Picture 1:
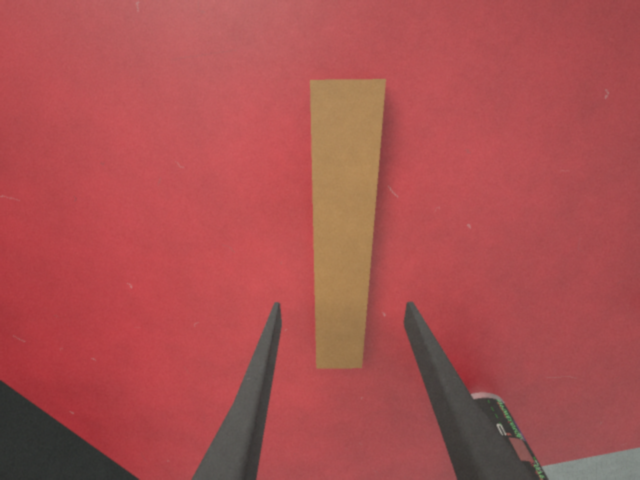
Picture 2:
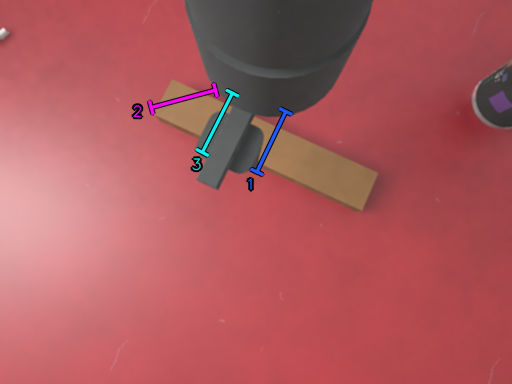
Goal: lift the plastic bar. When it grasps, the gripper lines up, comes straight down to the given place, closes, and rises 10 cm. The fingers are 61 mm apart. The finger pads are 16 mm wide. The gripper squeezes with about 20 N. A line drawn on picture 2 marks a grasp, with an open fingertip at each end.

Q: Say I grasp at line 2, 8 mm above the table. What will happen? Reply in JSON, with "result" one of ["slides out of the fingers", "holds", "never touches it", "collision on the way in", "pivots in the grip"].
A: {"result": "slides out of the fingers"}
